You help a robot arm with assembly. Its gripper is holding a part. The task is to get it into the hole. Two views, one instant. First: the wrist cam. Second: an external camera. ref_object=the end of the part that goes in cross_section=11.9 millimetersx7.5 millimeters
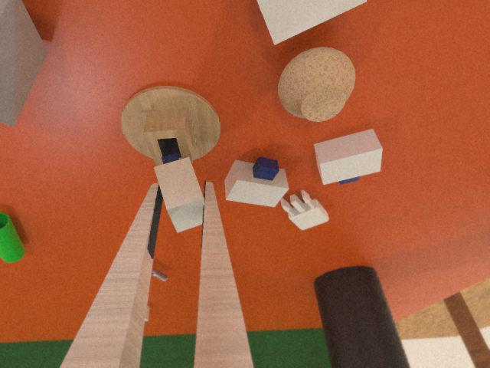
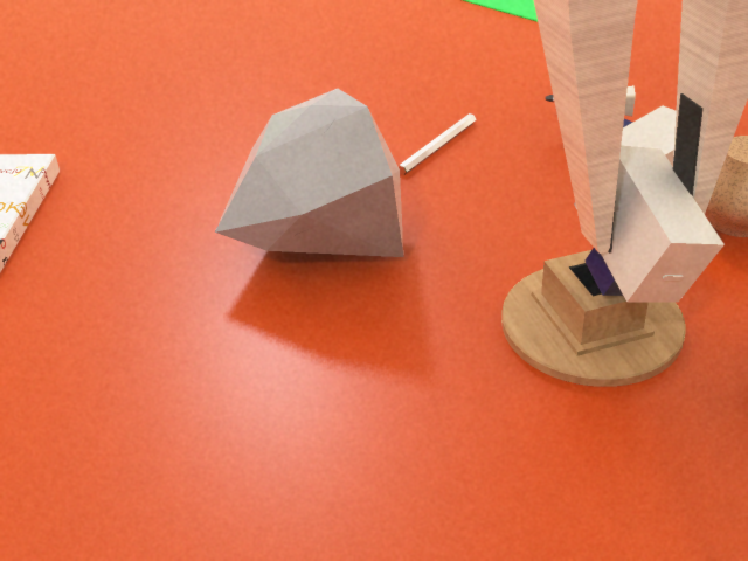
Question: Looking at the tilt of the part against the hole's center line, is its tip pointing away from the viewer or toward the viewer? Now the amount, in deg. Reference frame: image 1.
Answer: 10 degrees toward
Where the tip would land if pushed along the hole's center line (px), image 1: (171, 155)
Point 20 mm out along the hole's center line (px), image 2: (603, 214)
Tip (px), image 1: (170, 160)
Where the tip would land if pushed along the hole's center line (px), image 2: (603, 288)
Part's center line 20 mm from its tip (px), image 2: (643, 223)
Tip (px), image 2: (605, 278)
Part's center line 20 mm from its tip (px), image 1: (182, 196)
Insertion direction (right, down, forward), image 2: [0.04, 0.80, 0.60]
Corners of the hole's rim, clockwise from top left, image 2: (570, 267), (597, 261), (621, 288), (593, 295)
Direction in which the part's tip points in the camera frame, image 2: [-0.31, 0.67, 0.68]
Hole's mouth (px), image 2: (595, 277)
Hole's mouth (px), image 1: (169, 148)
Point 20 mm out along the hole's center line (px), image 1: (166, 181)
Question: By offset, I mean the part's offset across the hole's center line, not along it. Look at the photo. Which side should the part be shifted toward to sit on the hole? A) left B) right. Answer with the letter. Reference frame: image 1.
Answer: A
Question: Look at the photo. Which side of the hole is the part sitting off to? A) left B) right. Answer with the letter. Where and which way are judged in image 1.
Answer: B
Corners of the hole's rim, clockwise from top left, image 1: (157, 139), (175, 138), (180, 157), (164, 158)
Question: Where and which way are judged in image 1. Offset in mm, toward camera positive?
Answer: -4.8 mm
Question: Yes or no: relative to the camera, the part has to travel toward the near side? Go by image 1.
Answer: Yes
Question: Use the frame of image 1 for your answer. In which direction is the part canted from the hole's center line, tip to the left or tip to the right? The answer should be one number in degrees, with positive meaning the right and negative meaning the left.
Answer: -19
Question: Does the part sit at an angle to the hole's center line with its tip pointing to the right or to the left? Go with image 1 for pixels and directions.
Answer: Left
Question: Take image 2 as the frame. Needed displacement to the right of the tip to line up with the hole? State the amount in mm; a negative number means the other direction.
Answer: -2.5
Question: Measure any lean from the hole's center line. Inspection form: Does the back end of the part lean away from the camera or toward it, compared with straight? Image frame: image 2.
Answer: The back end leans 3° toward the camera.
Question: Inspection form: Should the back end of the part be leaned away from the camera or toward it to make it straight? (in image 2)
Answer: The back end should be leaned 3° away from the camera.
